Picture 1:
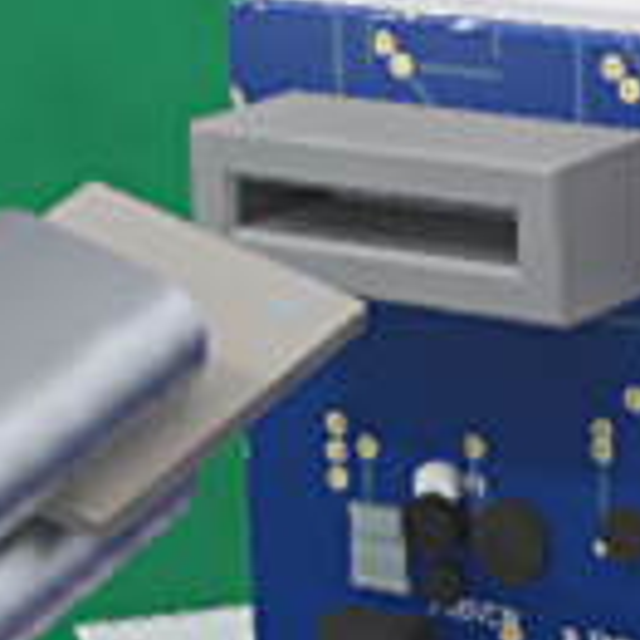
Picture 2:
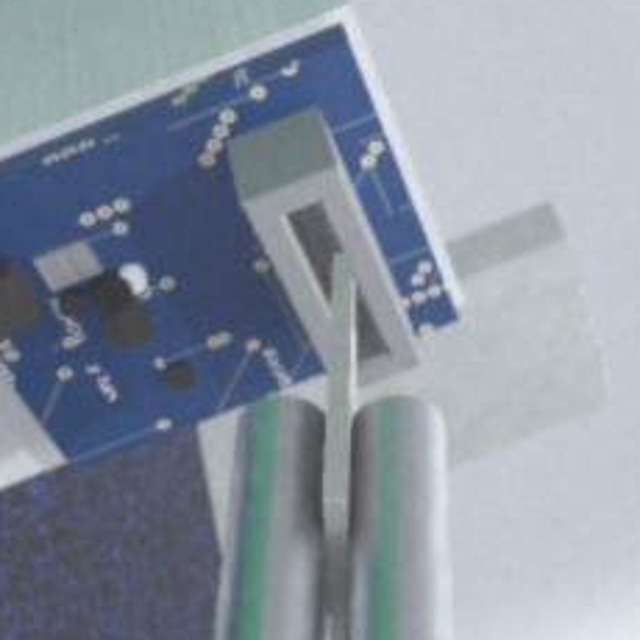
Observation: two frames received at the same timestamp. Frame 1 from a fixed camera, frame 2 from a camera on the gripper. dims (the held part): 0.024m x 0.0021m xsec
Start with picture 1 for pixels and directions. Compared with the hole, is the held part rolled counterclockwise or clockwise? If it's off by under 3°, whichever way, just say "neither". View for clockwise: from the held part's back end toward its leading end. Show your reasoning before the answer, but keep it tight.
Across its leading end, its midline runs from (94, 191) to (367, 314)
Matched to the hole, that would run from (97, 235) to (365, 269)
So it's rolled about 18° clockwise
Final answer: Clockwise
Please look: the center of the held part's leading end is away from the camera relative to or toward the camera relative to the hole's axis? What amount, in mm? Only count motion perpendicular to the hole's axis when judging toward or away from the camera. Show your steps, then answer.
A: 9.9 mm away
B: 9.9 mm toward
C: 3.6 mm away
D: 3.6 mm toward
Picture 1: leading end at (228, 252), hole at (368, 223)
Picture 2: leading end at (346, 331), hole at (338, 290)
Let g be the gap along the axis, d the offset away from picture 1's camera, and s the offset downward in picture 1
s ≈ -1.4 mm
In picture 1 it looks 10.2 mm out along the axis: 0.62 g + 0.79 d = 10.2
In picture 2 it looks 4.6 mm out along the axis: 0.64 g - 0.68 d + 0.37 s = 4.6
Solving: g = 11.8 mm, d = 3.6 mm
Final answer: C
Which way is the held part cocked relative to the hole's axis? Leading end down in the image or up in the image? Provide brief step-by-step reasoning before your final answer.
Leading end at (228, 252)
10 mm back along its center line: (148, 313)
If it were straight, that would be at (141, 282)
The difference has a component of 31.9 px down in the image
At about 14.26 px/mm, that's 31.9 / 14.26 = 2.2 mm
Its back end leans asin(2.2 / 10) = 13° that way, so its leading end points up in the image
Final answer: Up
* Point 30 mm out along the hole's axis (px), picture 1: (111, 315)
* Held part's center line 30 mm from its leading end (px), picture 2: (338, 559)
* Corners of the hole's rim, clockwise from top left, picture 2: (285, 218), (317, 205), (386, 356), (357, 367)
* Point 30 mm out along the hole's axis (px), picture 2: (391, 468)
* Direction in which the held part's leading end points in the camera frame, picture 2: [0.00, -0.68, 0.74]
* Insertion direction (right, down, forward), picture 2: [-0.21, -0.59, 0.78]
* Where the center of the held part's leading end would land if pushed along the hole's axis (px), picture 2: (327, 267)
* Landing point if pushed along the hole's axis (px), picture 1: (326, 218)
